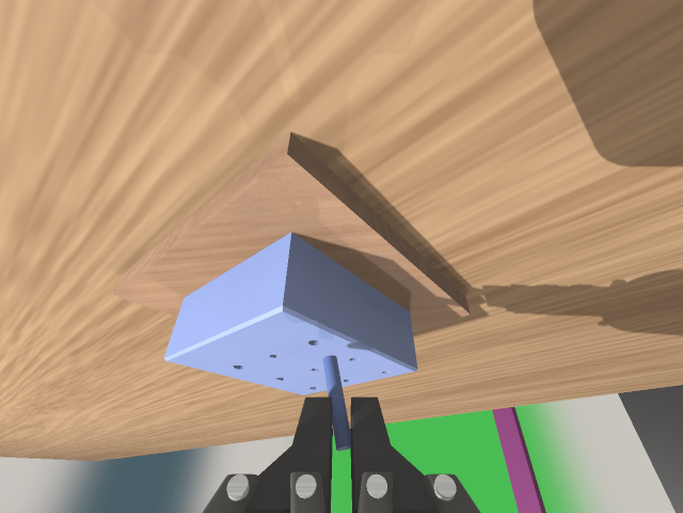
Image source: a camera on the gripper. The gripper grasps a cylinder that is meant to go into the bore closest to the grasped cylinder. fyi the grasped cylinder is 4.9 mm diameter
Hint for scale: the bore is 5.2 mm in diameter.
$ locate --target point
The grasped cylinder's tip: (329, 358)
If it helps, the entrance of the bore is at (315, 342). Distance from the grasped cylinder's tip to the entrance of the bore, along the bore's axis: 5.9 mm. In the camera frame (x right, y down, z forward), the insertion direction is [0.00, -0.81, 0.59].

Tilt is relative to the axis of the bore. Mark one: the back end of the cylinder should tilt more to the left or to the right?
left
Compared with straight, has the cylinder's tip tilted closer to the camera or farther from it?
Farther from the camera.
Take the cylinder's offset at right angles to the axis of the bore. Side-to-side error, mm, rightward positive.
5 mm
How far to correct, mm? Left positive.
5 mm
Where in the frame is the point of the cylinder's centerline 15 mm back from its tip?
(337, 403)
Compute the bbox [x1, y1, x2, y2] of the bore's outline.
[308, 340, 322, 345]
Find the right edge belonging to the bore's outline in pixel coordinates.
(322, 343)
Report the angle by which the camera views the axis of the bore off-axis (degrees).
69
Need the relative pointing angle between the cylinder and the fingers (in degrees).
22
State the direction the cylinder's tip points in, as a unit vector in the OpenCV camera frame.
[-0.18, -0.73, 0.65]
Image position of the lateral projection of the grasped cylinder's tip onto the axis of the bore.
(314, 359)
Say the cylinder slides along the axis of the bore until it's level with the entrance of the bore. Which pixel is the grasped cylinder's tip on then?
(330, 342)
